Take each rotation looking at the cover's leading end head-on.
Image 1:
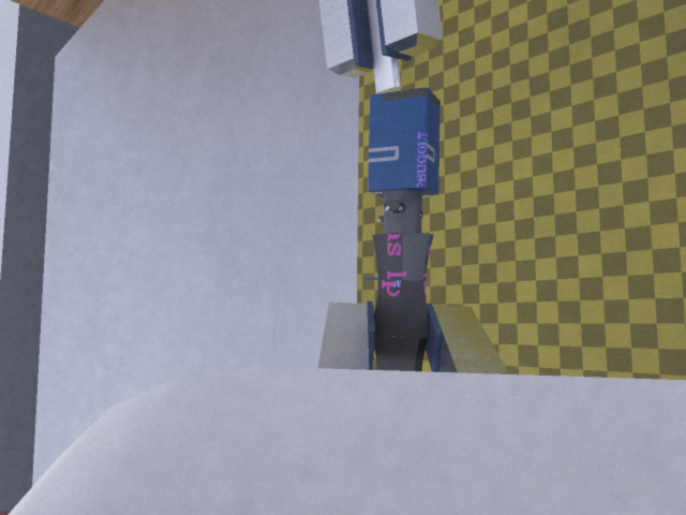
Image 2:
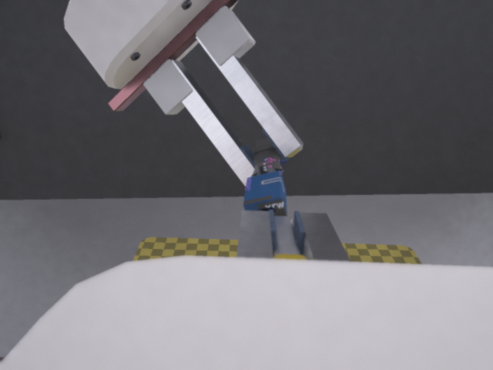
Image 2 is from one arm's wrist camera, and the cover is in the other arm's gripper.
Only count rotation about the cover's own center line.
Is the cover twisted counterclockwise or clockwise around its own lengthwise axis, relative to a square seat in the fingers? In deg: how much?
Clockwise, 25.2 deg
